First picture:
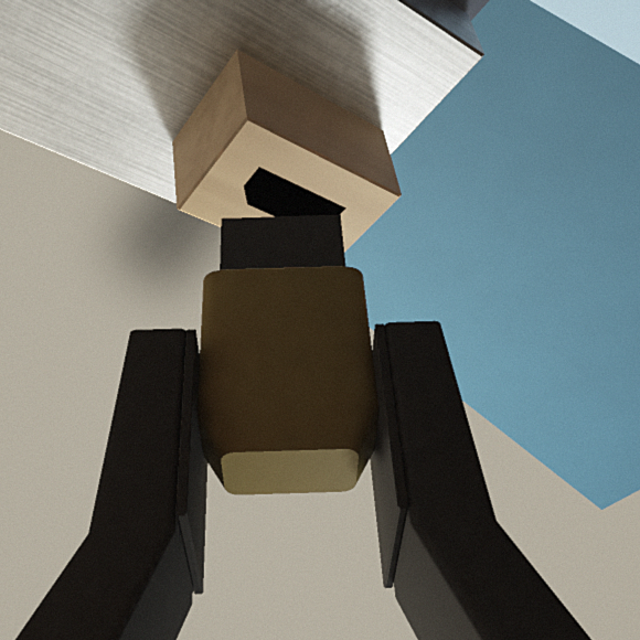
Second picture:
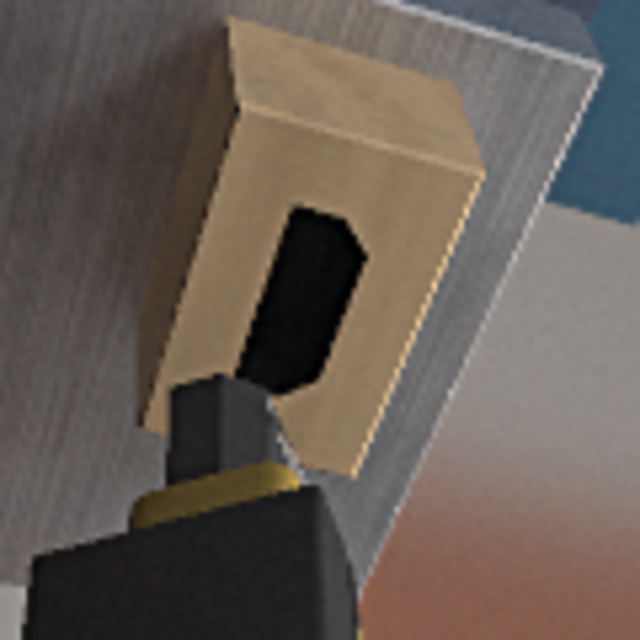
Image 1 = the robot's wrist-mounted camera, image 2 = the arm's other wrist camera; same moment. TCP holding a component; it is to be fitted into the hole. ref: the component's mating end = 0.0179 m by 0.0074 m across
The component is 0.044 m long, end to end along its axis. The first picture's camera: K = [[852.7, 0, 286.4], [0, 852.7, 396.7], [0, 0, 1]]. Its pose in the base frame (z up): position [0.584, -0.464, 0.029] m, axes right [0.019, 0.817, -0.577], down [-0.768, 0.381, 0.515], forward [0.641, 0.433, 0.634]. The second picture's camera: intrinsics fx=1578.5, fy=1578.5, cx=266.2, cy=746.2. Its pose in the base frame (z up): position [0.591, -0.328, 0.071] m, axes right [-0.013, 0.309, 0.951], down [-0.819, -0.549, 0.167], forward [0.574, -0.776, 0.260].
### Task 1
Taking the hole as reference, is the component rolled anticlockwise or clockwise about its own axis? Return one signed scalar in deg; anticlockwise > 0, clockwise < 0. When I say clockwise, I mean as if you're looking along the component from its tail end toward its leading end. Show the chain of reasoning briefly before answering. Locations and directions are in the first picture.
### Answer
Across its leading end, its midline runs from (222, 236) to (339, 232)
Matched to the hole, that would run from (231, 208) to (327, 258)
So it's rolled about 36° anticlockwise
Answer: 36

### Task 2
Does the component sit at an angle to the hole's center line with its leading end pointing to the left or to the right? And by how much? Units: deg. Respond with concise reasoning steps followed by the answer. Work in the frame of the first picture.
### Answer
Leading end at (281, 234)
30 mm back along its center line: (286, 386)
If it were straight, that would be at (307, 394)
The difference has a component of 18.3 px to the left
At about 7.52 px/mm, that's 18.3 / 7.52 = 2.4 mm
Its tail end leans asin(2.4 / 30) = 5° that way, so its leading end points to the right
Answer: right, 5°

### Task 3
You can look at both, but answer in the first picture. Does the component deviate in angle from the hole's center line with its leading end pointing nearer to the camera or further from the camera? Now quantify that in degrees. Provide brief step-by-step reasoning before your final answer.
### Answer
If it were straight, the component would be seen about 45° from end-on
It's seen about 41° from end-on
Its tail end leans 45 - 41 = 4° nearer to the camera, so its leading end points further from the camera
Answer: further, 4°

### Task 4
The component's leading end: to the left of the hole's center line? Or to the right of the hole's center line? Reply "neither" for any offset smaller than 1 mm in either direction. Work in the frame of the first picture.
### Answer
left

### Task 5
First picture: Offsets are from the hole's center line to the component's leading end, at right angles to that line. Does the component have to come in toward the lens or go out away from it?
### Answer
out

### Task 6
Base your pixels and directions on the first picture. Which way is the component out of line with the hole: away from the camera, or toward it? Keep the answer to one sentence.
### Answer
It is out of line toward the camera.

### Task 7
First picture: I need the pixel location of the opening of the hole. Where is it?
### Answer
(290, 203)

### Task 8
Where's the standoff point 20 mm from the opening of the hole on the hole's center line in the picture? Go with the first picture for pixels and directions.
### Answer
(306, 291)

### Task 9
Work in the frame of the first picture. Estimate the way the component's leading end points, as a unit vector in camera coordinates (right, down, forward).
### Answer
[-0.03, -0.79, 0.62]

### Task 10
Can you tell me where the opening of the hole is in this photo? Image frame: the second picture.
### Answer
(301, 309)

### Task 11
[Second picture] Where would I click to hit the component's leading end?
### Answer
(247, 454)

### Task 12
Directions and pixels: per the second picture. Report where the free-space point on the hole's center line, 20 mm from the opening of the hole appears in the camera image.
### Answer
(322, 442)

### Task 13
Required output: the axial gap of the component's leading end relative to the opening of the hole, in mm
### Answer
14.0 mm

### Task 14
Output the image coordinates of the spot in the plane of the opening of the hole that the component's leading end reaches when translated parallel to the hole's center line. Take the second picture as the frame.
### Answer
(238, 363)

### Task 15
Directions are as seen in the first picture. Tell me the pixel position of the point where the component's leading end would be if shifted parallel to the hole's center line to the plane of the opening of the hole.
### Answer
(271, 173)
